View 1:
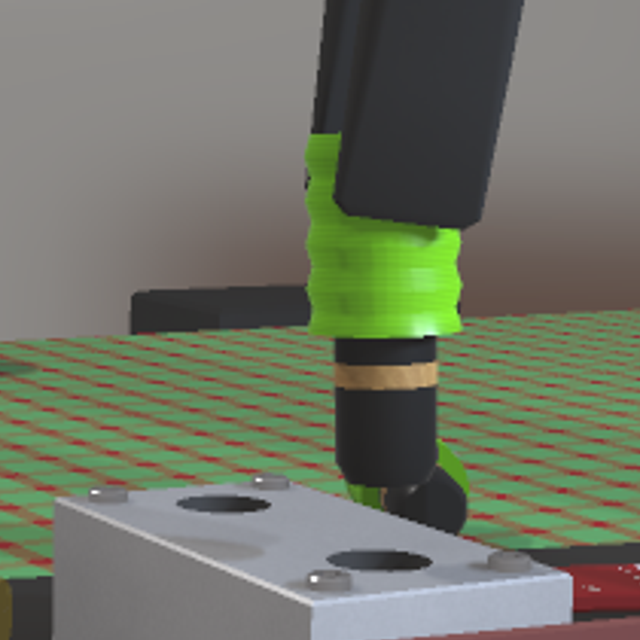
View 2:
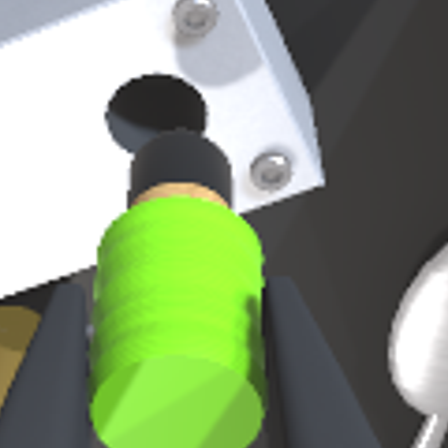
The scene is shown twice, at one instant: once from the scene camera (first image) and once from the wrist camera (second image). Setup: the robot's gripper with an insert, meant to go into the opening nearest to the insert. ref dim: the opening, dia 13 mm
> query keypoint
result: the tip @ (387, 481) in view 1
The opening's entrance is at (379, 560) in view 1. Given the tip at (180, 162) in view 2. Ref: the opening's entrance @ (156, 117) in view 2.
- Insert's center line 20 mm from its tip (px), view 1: (384, 314)
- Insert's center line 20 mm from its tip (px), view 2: (179, 272)
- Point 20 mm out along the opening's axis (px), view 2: (158, 212)
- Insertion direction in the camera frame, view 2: [-0.02, -0.55, 0.84]
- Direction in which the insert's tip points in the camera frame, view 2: [0.01, -0.58, 0.81]
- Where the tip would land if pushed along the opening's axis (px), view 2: (178, 115)
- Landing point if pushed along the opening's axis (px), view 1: (384, 565)
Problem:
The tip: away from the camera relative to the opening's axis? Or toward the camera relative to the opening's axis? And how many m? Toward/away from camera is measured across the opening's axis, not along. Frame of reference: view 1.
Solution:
0.0027 m toward
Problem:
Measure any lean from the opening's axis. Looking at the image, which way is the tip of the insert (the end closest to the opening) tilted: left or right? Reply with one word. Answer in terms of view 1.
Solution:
right
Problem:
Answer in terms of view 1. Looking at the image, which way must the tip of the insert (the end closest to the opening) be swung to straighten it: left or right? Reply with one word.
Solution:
left
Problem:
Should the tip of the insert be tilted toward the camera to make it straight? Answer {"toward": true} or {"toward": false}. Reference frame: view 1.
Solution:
{"toward": false}
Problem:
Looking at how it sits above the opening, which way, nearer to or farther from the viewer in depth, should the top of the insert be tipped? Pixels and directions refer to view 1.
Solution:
Toward the viewer
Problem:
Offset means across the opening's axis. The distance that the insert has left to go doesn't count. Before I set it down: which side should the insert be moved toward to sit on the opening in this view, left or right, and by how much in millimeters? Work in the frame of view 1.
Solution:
Left, 0.7 millimeters
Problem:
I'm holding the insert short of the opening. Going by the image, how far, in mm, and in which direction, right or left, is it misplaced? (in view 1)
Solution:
0.7 mm, right
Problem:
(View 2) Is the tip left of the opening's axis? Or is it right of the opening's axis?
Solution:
Right
